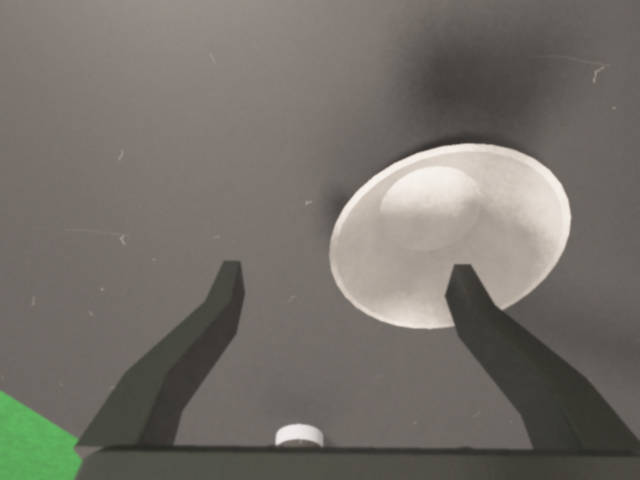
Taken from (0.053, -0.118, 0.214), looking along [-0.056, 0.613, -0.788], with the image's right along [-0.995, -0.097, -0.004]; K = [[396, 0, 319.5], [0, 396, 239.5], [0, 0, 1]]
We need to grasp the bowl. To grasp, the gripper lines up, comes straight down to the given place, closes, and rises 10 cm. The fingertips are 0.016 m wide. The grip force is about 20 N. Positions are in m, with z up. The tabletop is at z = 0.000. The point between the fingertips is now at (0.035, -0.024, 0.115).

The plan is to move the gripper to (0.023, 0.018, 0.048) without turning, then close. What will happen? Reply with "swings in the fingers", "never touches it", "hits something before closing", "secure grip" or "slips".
never touches it
